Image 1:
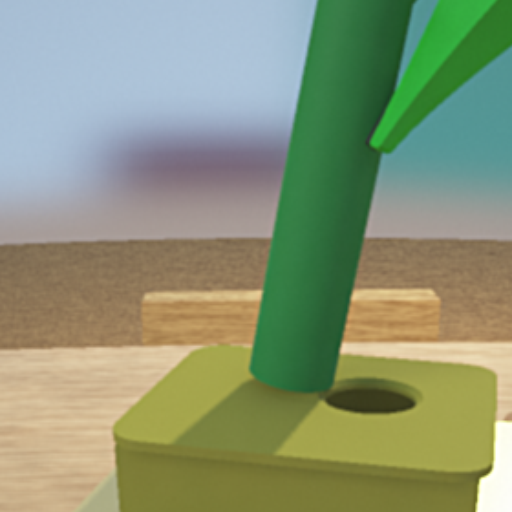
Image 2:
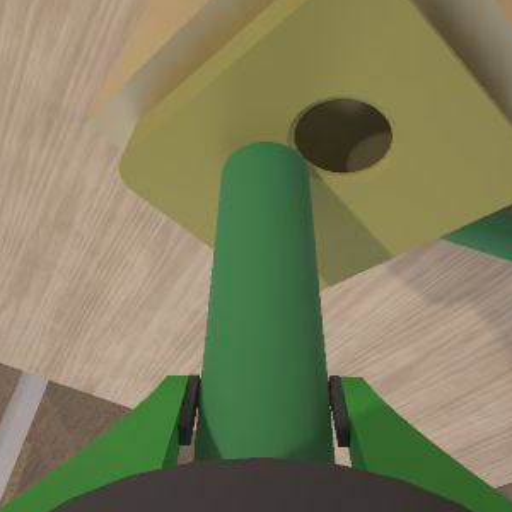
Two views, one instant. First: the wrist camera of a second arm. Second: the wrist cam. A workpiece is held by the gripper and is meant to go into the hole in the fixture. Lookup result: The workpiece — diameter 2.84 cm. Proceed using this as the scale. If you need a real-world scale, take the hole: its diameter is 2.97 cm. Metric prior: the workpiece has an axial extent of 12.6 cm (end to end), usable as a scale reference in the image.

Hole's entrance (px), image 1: (370, 395)
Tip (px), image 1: (291, 375)
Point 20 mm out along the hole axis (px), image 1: (373, 334)
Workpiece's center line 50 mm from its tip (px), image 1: (320, 227)
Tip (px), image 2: (265, 179)
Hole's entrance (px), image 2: (342, 143)
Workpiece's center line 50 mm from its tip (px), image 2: (264, 292)
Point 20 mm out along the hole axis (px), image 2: (339, 188)
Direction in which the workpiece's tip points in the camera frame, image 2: [0.02, -0.66, 0.75]
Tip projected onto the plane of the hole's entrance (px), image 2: (266, 173)
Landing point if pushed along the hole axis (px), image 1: (291, 382)
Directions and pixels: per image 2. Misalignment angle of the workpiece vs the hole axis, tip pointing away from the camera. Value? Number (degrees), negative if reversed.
7.3
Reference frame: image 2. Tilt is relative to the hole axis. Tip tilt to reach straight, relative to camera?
7.3° toward the camera.
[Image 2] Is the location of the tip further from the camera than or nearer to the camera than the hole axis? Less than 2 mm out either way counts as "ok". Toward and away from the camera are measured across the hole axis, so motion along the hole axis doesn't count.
Further
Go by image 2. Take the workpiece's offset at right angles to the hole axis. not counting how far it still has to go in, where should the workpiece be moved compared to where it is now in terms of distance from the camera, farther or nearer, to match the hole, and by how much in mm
nearer, 16.2 mm
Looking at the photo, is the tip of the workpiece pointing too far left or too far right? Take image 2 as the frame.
It's pointing too far left.
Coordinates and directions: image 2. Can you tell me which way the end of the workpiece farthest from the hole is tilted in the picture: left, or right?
Right
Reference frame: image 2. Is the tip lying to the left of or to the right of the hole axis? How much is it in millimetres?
Left, 22.4 mm
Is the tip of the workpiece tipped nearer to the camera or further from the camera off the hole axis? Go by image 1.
Further
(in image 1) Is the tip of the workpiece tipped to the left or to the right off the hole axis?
Left
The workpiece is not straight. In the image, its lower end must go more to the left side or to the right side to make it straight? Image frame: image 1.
right
